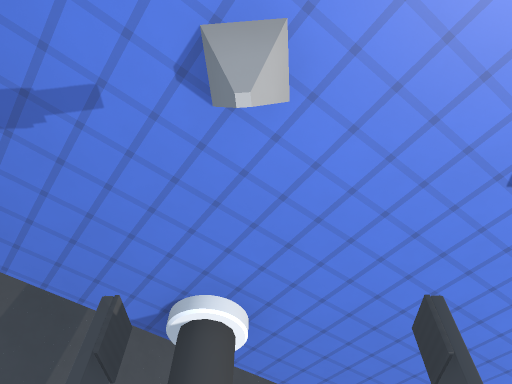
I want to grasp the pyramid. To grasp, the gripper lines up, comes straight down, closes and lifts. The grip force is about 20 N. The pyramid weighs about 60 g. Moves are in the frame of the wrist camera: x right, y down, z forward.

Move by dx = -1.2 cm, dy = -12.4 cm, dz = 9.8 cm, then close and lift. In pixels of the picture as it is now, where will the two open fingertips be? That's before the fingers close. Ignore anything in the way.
[168, 19] and [314, 15]

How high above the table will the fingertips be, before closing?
3.6 cm

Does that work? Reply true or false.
false

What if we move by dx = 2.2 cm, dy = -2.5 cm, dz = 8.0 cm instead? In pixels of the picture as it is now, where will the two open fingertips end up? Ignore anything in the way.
[230, 207] and [391, 205]

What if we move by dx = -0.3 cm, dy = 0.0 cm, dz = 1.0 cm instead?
[127, 300] and [391, 300]
